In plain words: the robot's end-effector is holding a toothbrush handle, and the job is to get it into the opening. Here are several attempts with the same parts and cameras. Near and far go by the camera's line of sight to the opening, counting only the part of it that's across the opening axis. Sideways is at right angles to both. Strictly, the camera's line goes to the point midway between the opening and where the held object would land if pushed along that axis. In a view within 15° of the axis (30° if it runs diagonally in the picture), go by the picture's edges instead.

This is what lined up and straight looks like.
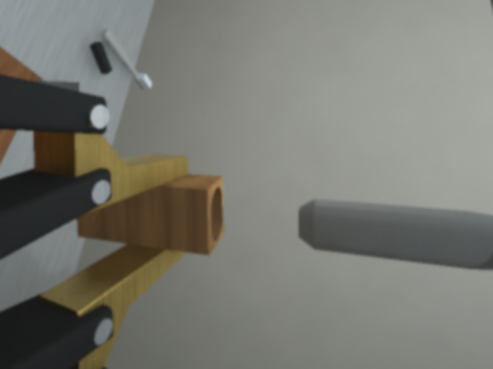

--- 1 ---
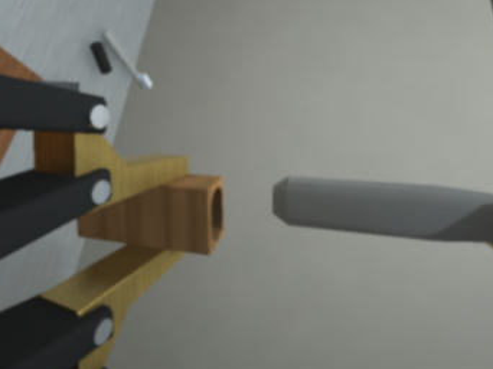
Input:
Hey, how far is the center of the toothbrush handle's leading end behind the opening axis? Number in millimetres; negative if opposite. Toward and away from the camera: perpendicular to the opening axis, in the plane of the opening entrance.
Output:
-2.2
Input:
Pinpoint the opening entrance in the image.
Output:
(217, 213)

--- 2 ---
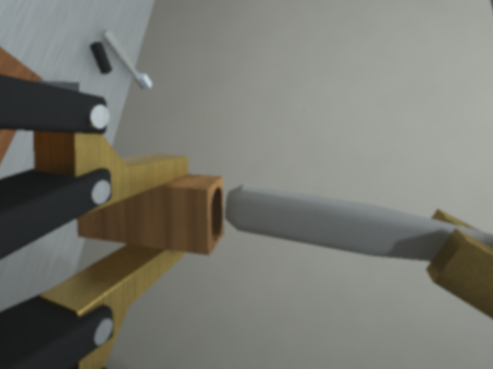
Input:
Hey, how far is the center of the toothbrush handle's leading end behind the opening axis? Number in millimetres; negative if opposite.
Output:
-1.2
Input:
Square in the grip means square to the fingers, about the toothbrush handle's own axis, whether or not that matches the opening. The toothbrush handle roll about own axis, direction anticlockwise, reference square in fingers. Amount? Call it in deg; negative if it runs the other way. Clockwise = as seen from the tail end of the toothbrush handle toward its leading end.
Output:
0
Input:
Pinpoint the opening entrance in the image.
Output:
(217, 213)

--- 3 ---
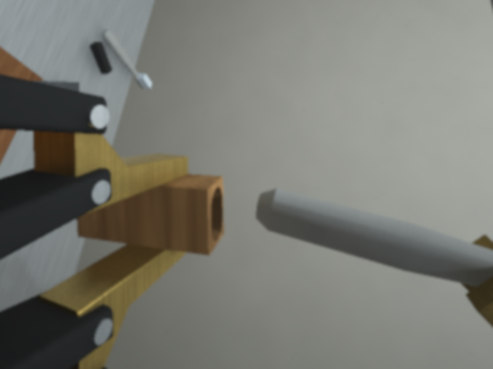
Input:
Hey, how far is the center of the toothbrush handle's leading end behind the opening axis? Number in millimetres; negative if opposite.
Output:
-1.2
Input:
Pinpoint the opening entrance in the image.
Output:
(217, 213)

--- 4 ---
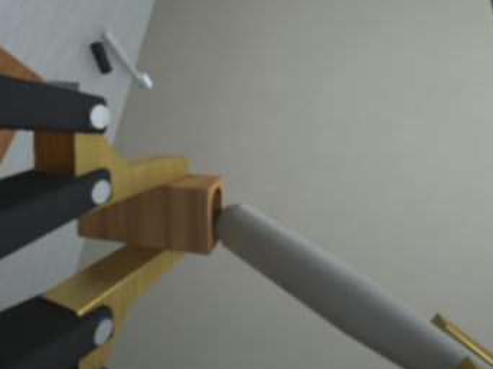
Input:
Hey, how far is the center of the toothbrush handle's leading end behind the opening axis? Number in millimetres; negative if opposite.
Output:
0.4
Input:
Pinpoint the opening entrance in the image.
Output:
(217, 213)

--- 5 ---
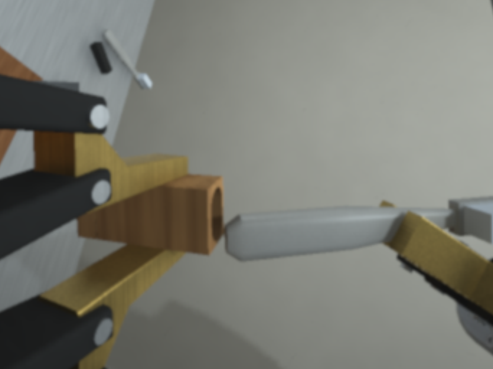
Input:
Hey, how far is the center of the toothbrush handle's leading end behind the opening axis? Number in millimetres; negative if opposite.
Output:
2.8
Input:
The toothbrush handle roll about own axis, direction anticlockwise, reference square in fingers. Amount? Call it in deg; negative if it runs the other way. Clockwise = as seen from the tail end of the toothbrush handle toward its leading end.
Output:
0
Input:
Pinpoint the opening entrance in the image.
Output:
(217, 213)

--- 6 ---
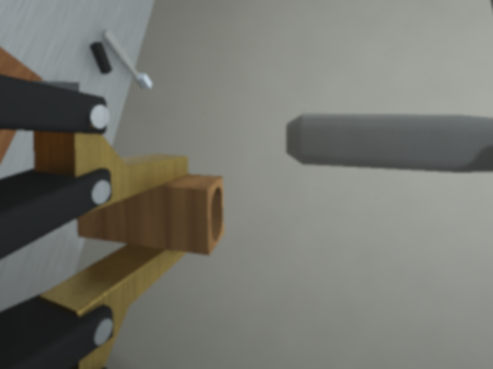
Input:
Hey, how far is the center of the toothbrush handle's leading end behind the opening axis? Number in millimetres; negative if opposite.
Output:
-7.2
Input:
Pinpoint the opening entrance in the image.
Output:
(217, 213)

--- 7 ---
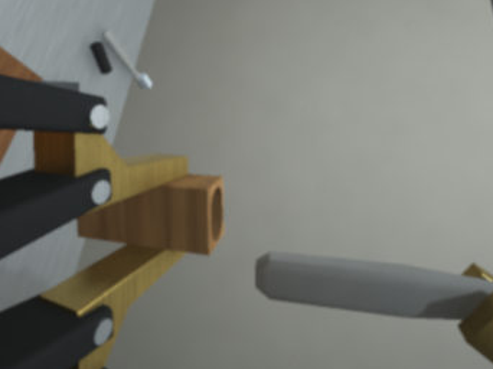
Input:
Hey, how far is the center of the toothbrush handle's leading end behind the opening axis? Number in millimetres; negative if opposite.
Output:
9.9
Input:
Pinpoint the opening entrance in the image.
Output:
(217, 213)
